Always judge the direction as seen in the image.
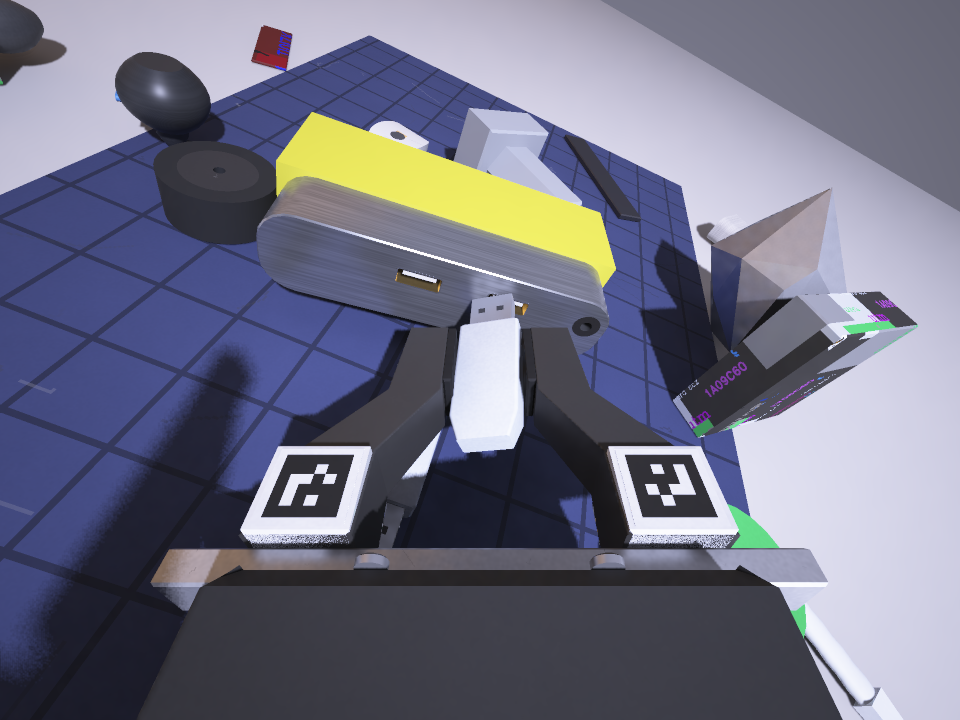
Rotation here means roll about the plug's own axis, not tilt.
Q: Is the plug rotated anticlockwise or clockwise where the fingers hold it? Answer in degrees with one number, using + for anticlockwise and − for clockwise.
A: 14
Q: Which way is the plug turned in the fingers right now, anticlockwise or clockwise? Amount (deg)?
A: Anticlockwise, 14°
